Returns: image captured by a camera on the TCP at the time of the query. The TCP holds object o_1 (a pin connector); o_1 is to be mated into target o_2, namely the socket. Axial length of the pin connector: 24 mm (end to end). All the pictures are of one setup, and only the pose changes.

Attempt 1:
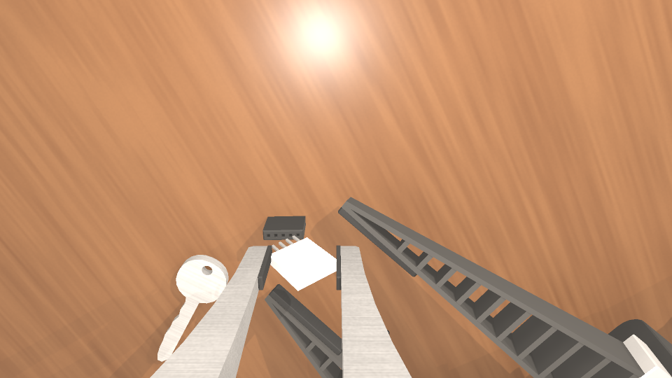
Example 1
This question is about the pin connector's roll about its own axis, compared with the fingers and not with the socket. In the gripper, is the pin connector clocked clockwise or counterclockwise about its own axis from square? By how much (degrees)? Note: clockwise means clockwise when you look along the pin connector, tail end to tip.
Counterclockwise, 9 degrees

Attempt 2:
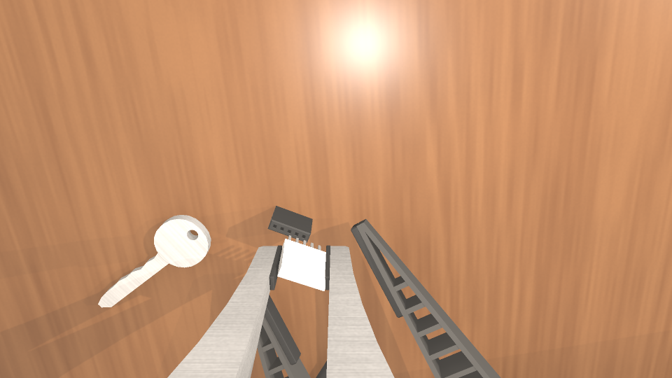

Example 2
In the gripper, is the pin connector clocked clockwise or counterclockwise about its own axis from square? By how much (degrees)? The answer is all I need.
Clockwise, 22 degrees

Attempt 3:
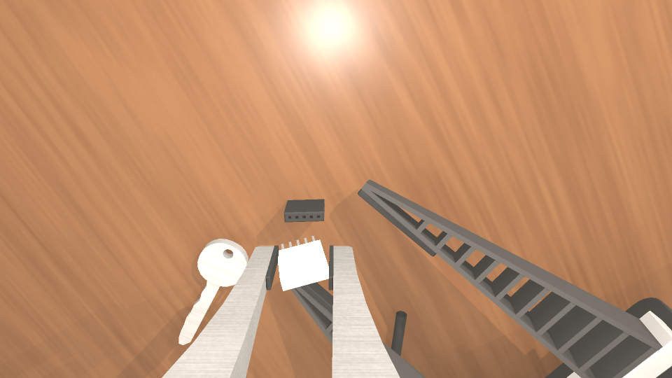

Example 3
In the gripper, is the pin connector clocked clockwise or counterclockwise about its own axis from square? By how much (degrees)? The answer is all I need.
Counterclockwise, 11 degrees

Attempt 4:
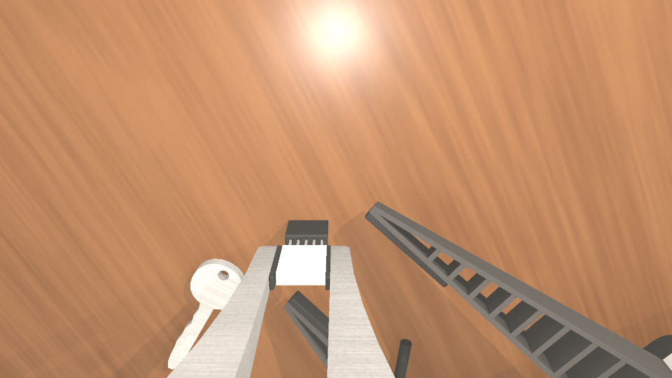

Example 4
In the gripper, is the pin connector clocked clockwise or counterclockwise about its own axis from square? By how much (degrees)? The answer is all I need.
0 degrees

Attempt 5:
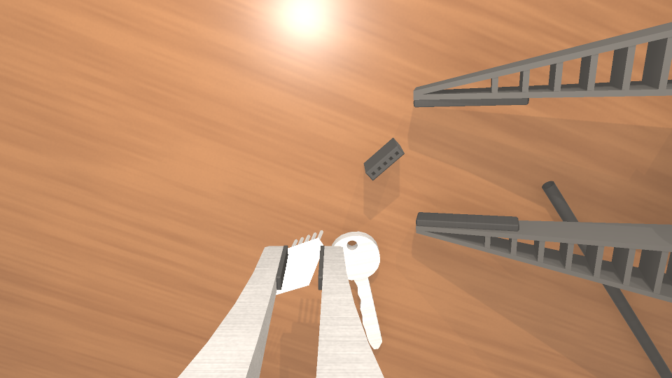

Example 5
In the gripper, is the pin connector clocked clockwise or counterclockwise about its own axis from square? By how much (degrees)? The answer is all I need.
Counterclockwise, 31 degrees

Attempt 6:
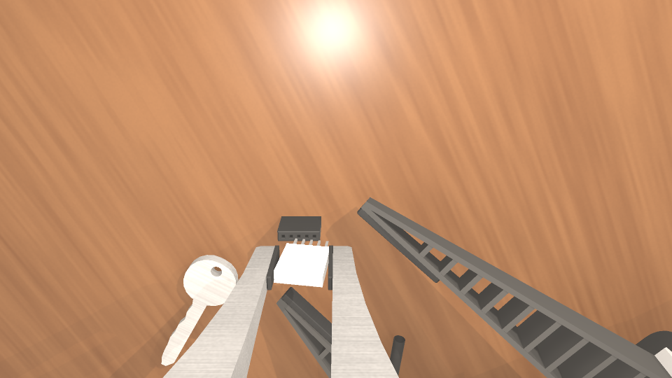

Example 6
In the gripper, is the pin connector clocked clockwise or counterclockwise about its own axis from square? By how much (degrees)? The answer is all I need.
Clockwise, 2 degrees

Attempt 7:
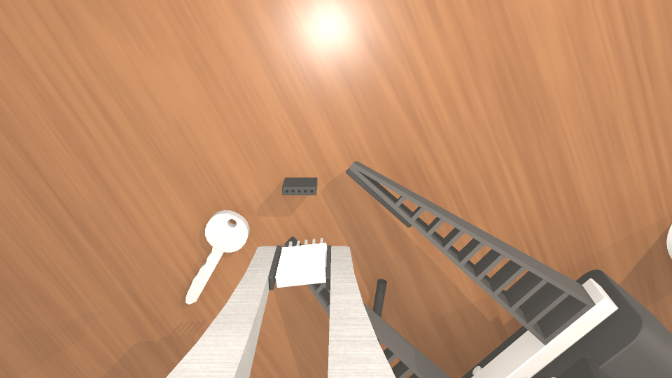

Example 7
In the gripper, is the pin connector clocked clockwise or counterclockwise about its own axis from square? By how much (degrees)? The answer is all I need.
Counterclockwise, 7 degrees
